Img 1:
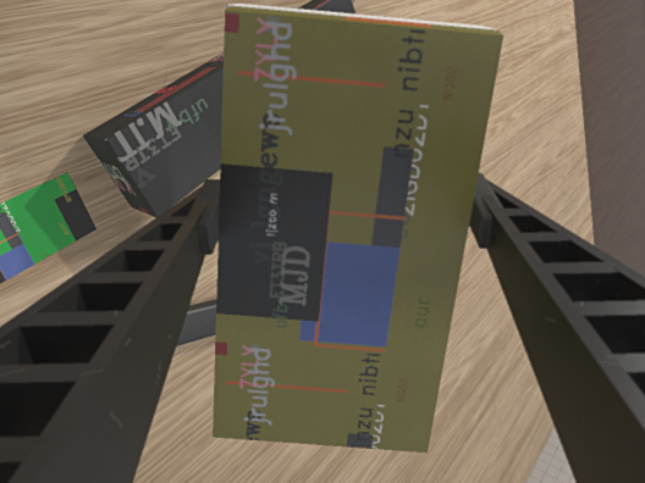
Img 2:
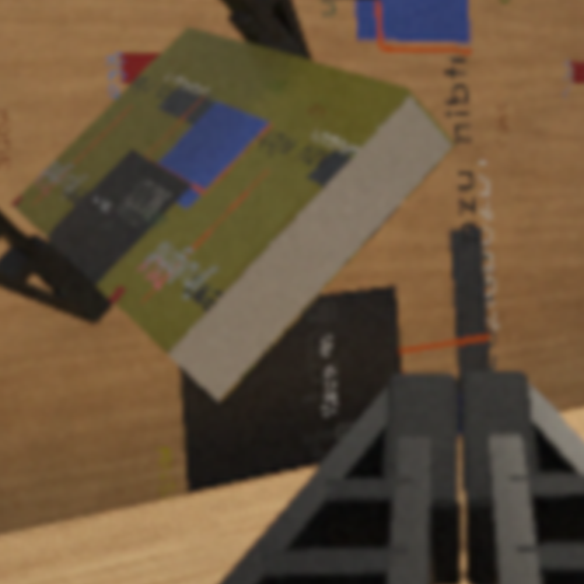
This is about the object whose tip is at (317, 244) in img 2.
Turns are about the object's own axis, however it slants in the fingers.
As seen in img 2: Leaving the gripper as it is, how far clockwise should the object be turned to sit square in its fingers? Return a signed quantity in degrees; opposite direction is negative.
0

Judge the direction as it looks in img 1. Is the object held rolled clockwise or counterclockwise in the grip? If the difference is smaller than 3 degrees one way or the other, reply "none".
none
